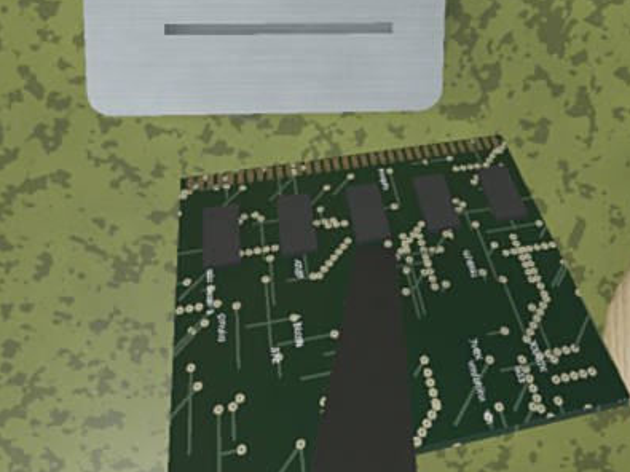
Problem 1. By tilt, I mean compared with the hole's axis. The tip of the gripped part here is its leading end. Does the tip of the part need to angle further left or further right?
Further right
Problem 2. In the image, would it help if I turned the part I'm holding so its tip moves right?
Yes
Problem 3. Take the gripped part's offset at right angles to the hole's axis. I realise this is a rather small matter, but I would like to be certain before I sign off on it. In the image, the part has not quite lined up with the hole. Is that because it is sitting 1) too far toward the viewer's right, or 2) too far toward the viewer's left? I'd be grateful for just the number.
1
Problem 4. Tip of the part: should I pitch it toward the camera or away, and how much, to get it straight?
Away, 15°
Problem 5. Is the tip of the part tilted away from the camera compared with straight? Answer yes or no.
no
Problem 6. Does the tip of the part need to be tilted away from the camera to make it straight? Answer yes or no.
yes
